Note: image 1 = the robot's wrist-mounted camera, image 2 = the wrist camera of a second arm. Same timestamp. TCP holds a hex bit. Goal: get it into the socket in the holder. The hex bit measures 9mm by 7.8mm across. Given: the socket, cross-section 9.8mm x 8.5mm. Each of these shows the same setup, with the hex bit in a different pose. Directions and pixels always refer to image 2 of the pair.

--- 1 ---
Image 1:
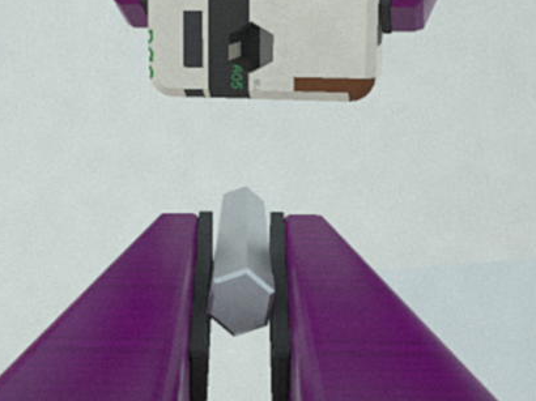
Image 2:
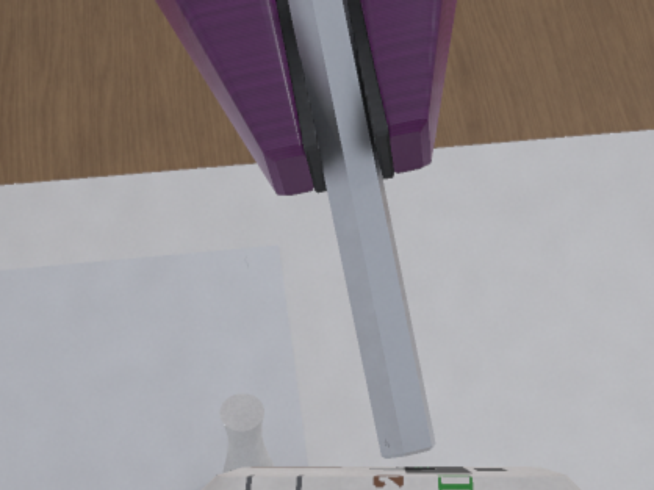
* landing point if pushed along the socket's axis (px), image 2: (409, 461)
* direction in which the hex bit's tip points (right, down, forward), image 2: [0.20, 0.98, 0.09]

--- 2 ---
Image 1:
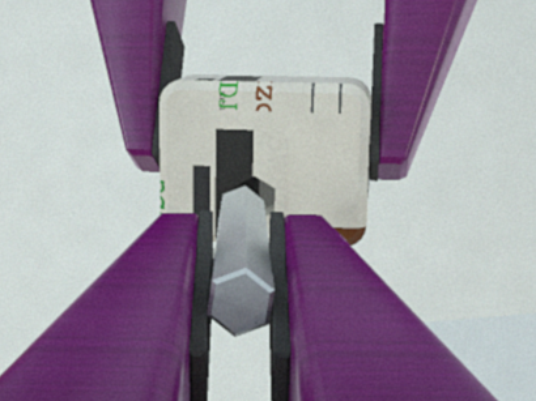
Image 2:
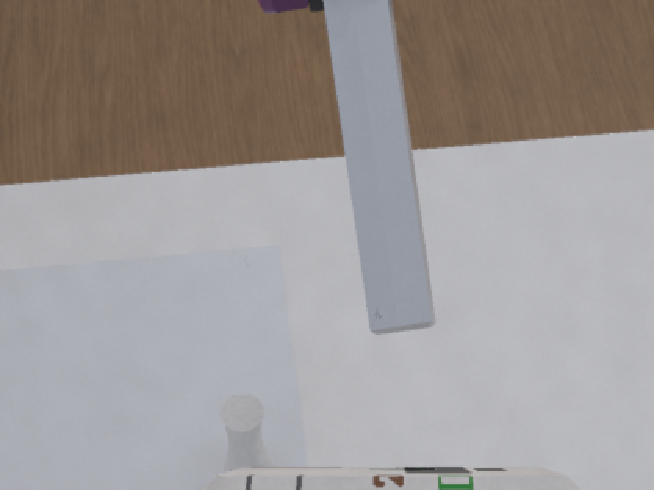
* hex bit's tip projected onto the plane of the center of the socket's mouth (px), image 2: (403, 469)
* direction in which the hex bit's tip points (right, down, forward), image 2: [0.14, 0.99, 0.08]
